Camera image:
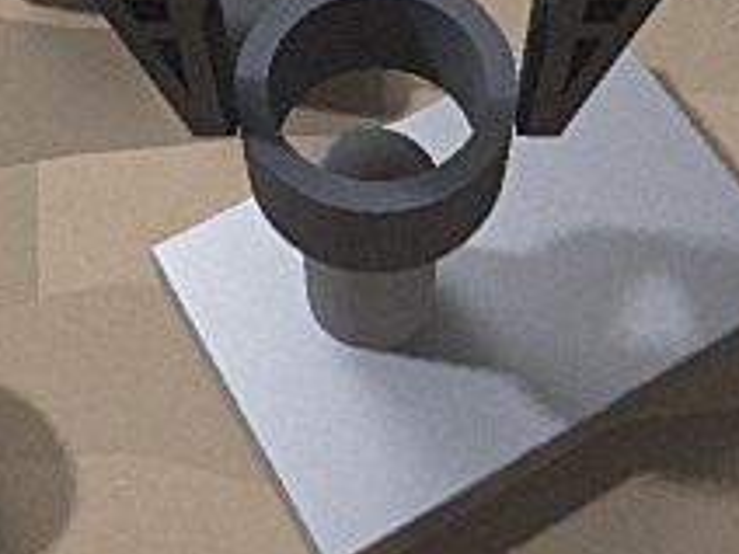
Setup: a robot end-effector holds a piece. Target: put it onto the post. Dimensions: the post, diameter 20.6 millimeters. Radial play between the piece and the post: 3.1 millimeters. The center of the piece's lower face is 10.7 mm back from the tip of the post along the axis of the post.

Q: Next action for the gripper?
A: It's lined up and straight, so guide it straight on.
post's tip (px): x=369, y=191
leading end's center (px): x=376, y=154
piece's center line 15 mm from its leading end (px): x=376, y=99
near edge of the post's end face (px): x=369, y=259
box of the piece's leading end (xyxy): [247, 45, 505, 273]
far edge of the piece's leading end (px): x=375, y=44
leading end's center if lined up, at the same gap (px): x=369, y=156
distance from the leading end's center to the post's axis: 1.0 mm
